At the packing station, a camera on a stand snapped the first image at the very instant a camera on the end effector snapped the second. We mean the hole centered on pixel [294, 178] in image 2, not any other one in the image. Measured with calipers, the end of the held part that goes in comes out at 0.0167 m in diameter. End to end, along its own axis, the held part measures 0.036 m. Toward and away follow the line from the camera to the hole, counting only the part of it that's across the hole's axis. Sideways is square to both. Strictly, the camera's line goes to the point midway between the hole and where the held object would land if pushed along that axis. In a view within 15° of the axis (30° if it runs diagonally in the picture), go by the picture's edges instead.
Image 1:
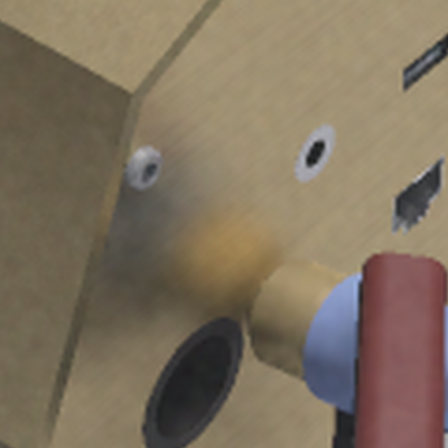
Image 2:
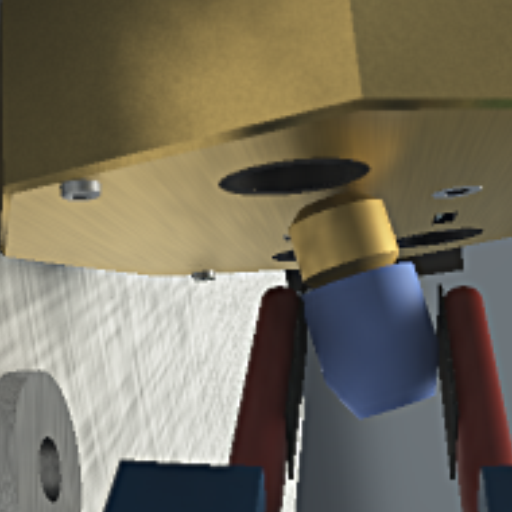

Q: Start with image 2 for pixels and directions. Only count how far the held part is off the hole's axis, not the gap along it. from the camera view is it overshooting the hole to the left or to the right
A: to the right
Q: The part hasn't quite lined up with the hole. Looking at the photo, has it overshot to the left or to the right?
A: It has overshot to the right.
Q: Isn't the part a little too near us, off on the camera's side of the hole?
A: No
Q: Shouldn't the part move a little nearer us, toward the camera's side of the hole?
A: Yes
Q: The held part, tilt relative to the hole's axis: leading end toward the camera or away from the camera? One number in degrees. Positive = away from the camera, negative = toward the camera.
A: 1
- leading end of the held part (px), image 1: (272, 306)
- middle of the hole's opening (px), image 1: (193, 387)
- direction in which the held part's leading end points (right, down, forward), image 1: [-0.72, -0.27, 0.64]
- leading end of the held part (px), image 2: (331, 203)
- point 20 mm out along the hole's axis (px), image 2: (309, 309)
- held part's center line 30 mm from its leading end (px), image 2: (386, 373)
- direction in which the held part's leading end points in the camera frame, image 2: [-0.31, -0.91, 0.29]
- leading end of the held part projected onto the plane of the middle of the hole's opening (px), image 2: (330, 196)
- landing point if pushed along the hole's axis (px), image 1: (266, 302)
